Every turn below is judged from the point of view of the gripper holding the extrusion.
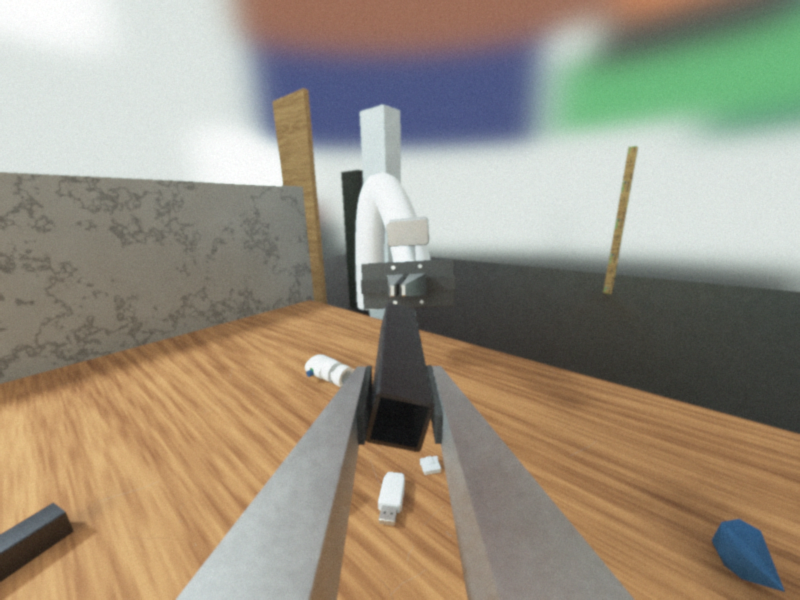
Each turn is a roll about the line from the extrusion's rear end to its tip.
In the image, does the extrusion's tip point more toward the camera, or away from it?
away

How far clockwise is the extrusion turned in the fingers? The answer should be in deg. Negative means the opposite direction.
+14

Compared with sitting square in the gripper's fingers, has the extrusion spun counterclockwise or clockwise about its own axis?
clockwise
